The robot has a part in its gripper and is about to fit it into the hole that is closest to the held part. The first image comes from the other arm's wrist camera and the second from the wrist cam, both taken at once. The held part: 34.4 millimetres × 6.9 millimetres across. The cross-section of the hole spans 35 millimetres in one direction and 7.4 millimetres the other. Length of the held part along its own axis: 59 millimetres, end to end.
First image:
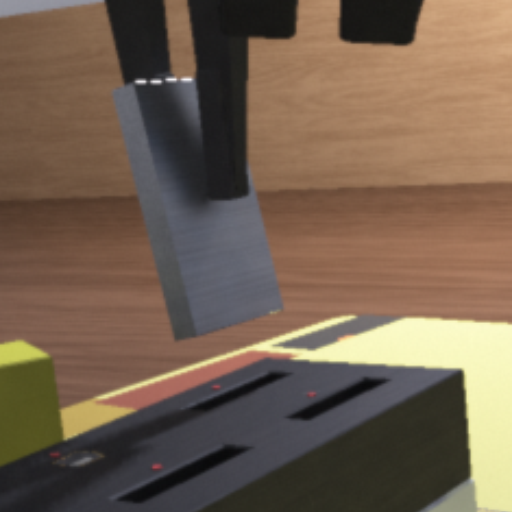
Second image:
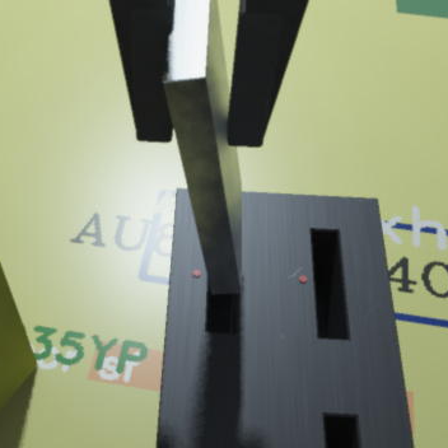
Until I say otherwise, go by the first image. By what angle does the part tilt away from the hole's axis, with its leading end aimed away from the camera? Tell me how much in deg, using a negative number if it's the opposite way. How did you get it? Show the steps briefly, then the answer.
If it were straight, the part would be seen about 79° from end-on
It's seen about 87° from end-on
Its top leans 87 - 79 = 8° away from the camera, so its leading end points towards the camera
Answer: -8
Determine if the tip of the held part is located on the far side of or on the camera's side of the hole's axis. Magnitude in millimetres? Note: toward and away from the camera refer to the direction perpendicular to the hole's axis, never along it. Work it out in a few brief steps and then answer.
The first image: leading end at (231, 324), hole at (239, 390)
The second image: leading end at (227, 237), hole at (222, 275)
Let g be the gap along the axis, d the offset away from the first image's camera, and s the offset to the right in the first image
s ≈ 0.0 mm
In the first image it looks 15.7 mm out along the axis: 0.97 g + 0.24 d = 15.7
In the second image it looks 0.0 mm across the axis (right is positive): -0.68 d + 0.73 s = 0.0
Solving: g = 16.2 mm, d = 0.0 mm
Answer: 0.0 mm
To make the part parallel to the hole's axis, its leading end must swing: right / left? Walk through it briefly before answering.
Leading end at (231, 324)
50 mm back along its center line: (180, 118)
If it were straight, that would be at (207, 112)
The difference has a component of 28.3 px left
At about 4.3 px/mm, that's 28.3 / 4.3 = 6.6 mm
Its top leans asin(6.6 / 50) = 8° that way, so its leading end points right
Answer: Left
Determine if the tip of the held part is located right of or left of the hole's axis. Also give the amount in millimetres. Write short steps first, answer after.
Leading end at (231, 324), hole at (239, 390)
Gap along the axis ≈ 16.1 mm
Pushed straight in, it lands at (238, 390)
Its miss has a component of 0.0 px left
Scale that way ≈ 4.14 px/mm
Offset = 0.0 / 4.14 = 0.0 mm
Answer: 0.0 mm
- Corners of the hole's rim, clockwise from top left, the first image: (181, 408), (268, 371), (292, 373), (206, 410)
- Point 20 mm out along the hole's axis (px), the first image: (229, 309)
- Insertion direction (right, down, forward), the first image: [0.10, 0.97, 0.23]
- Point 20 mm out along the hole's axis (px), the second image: (229, 227)
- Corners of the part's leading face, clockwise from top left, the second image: (215, 188), (242, 185), (241, 293), (211, 295)
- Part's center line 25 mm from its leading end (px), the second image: (214, 161)
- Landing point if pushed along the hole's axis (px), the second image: (222, 275)
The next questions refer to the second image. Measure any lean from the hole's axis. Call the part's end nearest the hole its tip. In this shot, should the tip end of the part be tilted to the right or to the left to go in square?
It should be tilted to the left.
